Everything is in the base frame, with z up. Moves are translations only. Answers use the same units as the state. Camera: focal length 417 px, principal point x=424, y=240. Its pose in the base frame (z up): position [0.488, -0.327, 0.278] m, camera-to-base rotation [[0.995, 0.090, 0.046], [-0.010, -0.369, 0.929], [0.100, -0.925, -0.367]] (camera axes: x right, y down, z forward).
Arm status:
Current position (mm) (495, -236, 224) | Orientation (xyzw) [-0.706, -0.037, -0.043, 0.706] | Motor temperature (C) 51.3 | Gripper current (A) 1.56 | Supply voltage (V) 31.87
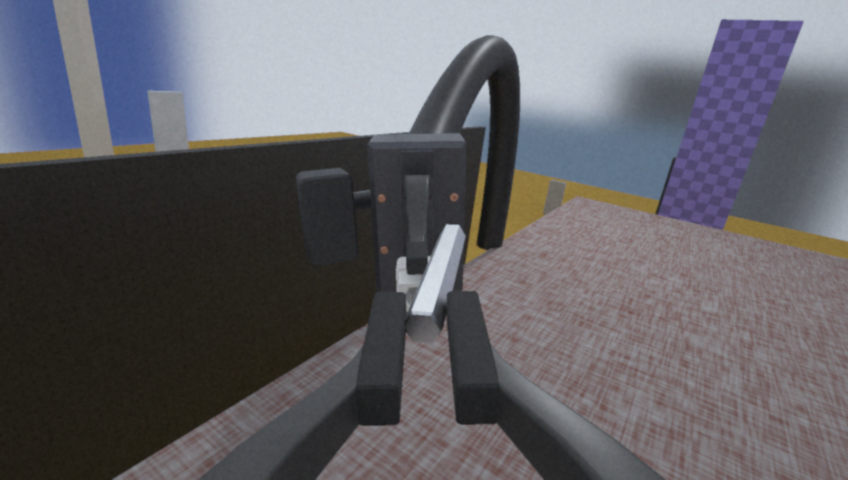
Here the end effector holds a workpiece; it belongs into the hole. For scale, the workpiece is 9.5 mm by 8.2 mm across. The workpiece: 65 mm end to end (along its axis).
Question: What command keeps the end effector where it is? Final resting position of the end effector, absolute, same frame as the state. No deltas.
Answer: (495, -236, 224)

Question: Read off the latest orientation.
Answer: [-0.706, -0.037, -0.043, 0.706]

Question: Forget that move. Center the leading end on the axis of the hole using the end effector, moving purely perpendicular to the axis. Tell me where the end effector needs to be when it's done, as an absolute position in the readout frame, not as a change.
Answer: (484, -236, 192)
